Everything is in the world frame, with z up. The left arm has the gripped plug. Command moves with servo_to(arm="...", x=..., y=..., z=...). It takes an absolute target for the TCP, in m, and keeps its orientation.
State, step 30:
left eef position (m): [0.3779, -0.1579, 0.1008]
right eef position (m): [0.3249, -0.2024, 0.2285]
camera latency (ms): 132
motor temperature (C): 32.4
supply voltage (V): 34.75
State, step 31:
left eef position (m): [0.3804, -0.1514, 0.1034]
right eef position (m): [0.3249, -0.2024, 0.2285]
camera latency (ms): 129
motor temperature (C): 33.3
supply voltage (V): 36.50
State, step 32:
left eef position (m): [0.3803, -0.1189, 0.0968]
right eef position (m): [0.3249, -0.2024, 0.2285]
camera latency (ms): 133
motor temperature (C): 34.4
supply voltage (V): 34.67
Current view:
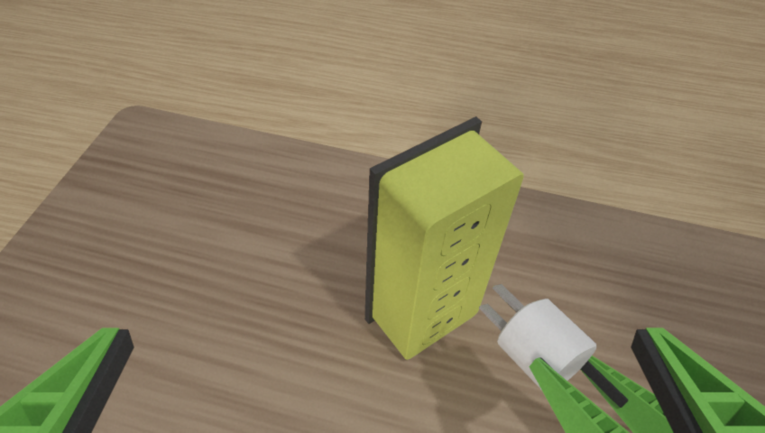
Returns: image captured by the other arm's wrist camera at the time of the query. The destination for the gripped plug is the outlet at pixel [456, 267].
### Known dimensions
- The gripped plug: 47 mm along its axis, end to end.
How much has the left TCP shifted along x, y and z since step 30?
[0.0024, 0.0390, -0.0040]
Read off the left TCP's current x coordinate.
0.3803 m
